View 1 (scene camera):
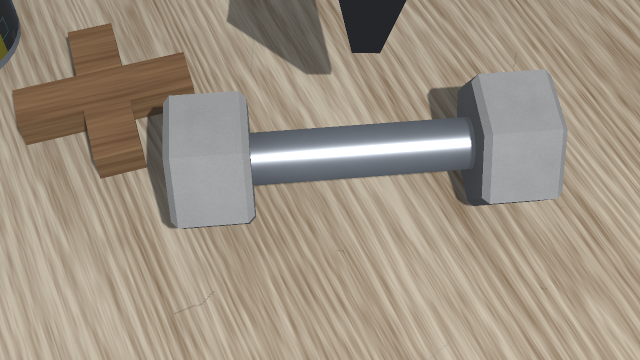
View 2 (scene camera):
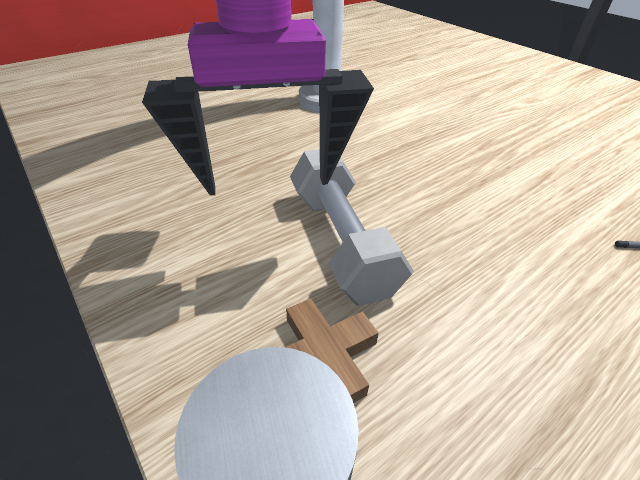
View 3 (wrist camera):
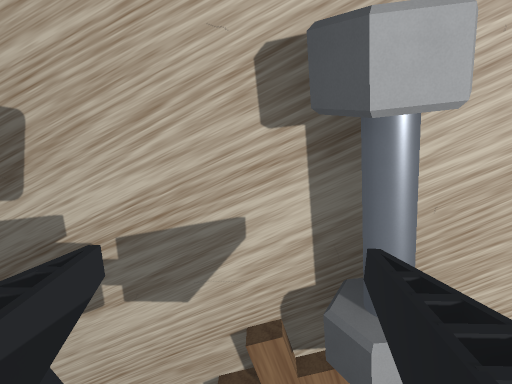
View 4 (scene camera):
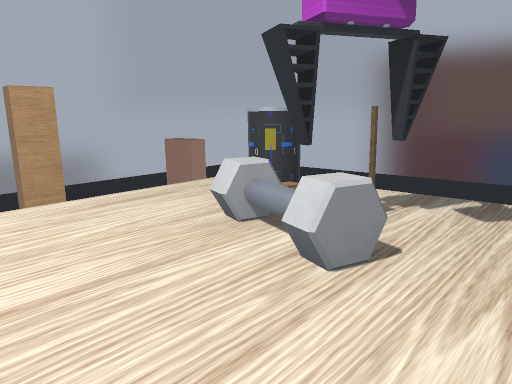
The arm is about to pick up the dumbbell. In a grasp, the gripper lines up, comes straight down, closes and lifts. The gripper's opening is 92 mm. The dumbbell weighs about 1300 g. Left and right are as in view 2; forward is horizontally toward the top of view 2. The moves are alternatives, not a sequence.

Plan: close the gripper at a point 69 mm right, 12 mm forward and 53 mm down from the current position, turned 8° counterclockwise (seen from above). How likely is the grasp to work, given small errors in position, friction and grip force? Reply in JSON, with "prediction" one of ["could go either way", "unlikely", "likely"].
{"prediction": "likely"}

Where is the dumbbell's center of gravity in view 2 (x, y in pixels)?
(343, 217)

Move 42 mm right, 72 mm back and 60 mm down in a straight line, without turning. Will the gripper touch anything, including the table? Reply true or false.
true
